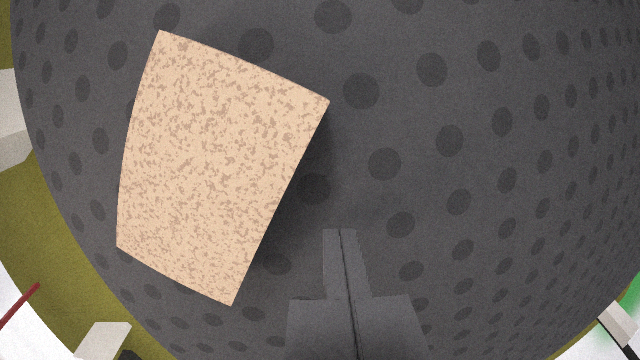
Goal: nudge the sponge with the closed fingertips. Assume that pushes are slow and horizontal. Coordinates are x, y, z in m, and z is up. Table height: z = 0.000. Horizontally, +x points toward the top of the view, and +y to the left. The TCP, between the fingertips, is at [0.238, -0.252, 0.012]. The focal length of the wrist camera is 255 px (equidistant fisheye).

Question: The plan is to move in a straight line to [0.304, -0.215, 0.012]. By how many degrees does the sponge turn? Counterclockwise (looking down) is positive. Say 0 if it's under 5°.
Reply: 31

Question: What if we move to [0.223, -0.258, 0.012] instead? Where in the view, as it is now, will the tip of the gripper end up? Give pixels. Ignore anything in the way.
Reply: [349, 261]
